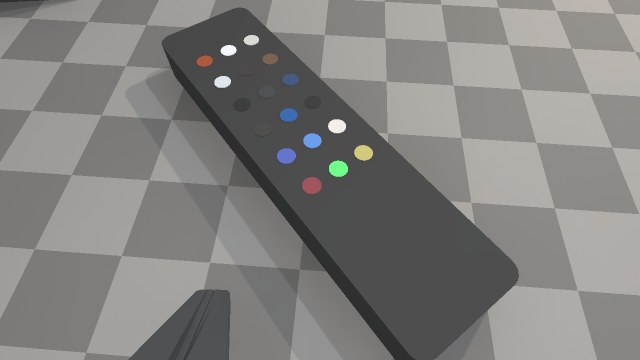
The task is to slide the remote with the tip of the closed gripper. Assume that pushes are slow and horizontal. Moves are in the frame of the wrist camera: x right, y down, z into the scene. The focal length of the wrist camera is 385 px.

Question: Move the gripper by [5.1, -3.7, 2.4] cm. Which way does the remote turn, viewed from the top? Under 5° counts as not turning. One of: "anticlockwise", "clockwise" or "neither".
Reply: anticlockwise

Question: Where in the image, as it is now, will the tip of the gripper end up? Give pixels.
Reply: [368, 175]

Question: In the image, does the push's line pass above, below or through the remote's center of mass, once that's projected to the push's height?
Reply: Below it

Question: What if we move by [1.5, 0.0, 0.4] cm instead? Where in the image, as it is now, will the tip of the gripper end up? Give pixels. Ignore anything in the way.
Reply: [264, 291]
